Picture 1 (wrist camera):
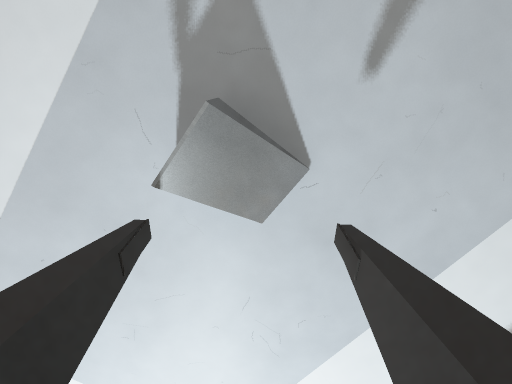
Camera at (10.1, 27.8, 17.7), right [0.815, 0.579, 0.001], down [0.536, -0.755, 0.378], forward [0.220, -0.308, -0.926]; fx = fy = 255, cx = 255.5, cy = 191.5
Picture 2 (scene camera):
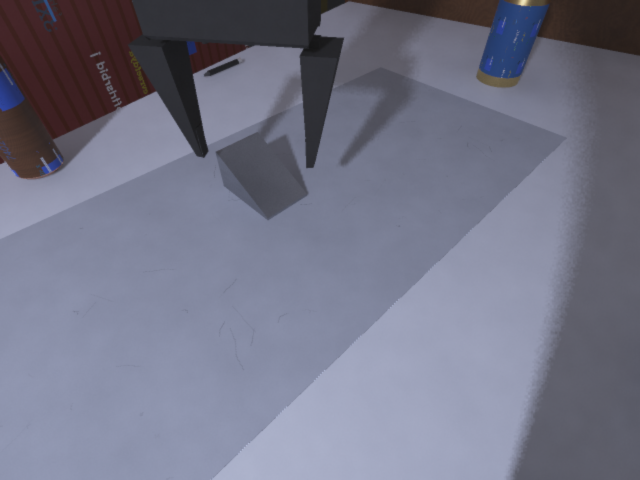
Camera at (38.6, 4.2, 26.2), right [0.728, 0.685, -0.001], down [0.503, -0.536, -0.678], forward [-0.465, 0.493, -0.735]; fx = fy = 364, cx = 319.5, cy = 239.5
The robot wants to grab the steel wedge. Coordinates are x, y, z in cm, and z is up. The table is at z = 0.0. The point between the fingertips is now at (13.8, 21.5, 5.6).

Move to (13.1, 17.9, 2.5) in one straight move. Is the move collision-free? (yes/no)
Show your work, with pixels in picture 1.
Path of the gripper's tip: (243, 230) to (207, 239)
Height above the table: 5.6 cm to 2.5 cm
Nothing is in the way.
Answer: yes
